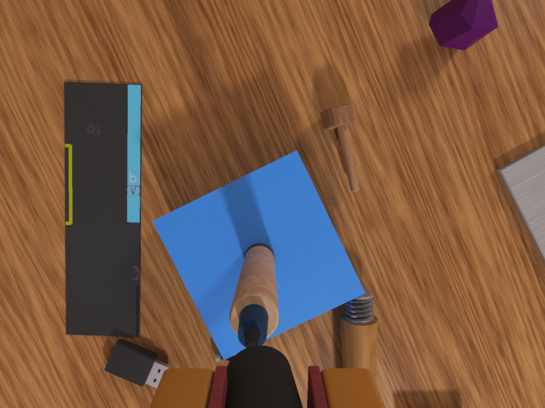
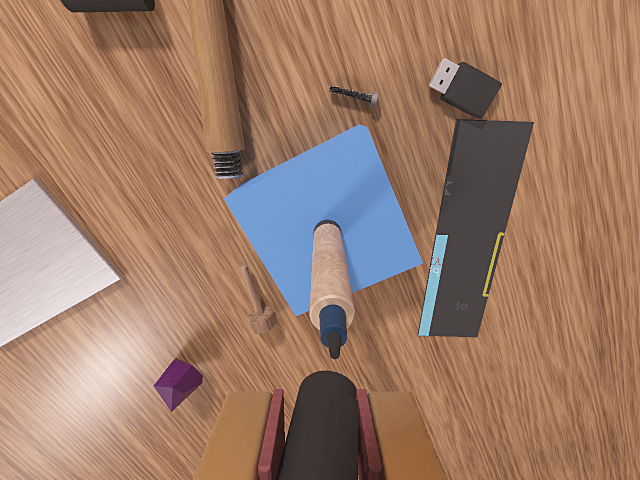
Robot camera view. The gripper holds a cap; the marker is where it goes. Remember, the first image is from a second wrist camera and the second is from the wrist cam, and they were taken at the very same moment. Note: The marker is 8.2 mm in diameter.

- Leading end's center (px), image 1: [257, 375]
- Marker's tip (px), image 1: [251, 347]
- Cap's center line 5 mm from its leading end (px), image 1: [260, 392]
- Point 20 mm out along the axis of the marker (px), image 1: [245, 402]
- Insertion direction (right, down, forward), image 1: [0.00, -0.07, 1.00]
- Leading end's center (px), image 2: [328, 395]
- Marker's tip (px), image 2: [334, 355]
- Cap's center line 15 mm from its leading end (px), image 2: [320, 457]
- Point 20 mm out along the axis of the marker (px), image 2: [339, 426]
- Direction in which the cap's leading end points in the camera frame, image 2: [0.12, -0.28, 0.95]
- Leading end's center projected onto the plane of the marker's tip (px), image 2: [327, 356]
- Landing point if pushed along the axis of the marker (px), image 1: [259, 346]
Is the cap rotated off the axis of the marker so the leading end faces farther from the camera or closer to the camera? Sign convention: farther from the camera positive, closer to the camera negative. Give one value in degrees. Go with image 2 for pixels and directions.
6
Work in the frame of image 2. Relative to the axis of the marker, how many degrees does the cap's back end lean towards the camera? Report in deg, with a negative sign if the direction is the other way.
6
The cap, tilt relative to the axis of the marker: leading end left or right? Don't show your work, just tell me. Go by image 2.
Right
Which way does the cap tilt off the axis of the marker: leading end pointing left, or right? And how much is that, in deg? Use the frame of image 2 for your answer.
Right, 7 degrees
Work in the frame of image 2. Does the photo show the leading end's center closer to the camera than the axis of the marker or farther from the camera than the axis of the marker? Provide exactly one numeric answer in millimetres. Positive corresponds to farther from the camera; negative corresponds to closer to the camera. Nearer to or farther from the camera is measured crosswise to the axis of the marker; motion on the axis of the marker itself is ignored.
0.3
